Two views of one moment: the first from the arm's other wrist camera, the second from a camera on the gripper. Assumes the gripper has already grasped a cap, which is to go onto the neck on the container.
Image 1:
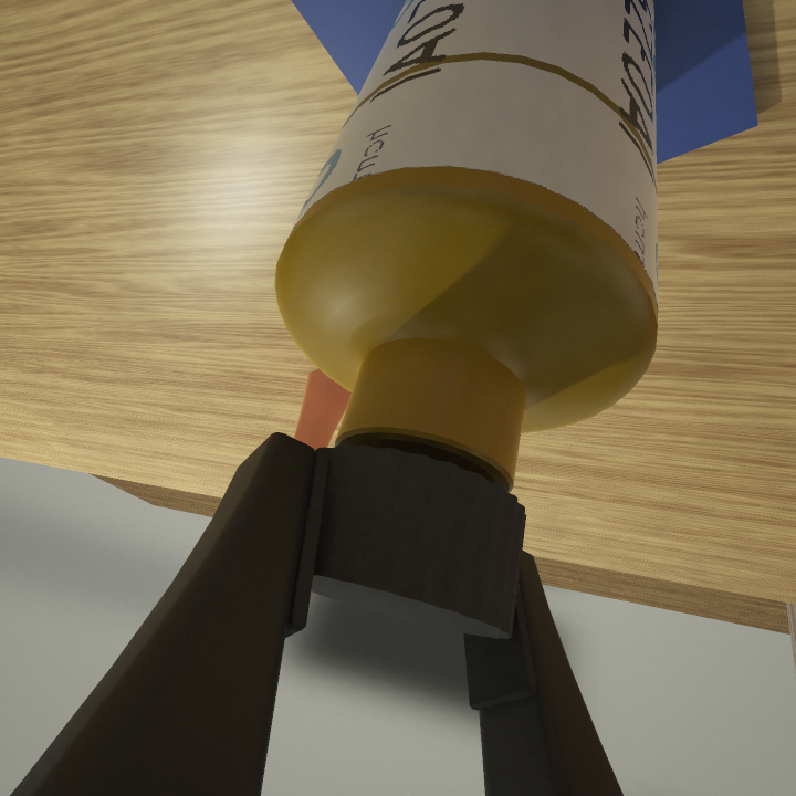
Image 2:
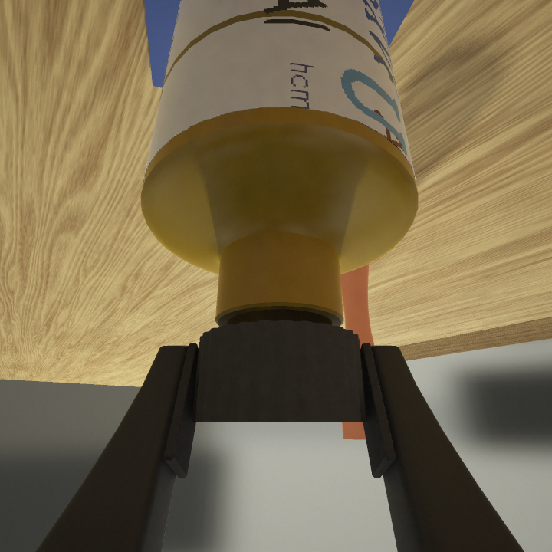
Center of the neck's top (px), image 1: [420, 473]
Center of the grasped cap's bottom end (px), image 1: [412, 494]
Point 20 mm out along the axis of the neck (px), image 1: [383, 628]
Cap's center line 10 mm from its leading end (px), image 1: [394, 569]
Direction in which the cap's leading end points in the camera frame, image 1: [0.24, -0.85, 0.47]
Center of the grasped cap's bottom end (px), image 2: [279, 341]
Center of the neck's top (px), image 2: [279, 325]
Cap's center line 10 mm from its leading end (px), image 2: [279, 395]
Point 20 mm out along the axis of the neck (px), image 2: [279, 437]
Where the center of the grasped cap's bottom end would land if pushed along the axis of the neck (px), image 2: [279, 326]
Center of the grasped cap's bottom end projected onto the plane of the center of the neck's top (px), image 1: [417, 473]
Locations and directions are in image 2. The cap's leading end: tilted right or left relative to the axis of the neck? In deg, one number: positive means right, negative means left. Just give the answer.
0
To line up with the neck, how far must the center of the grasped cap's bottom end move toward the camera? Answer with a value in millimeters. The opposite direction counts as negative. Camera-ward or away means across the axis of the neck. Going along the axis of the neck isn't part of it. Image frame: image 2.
0.8
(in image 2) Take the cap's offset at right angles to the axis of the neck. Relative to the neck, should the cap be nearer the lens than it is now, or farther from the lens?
Nearer
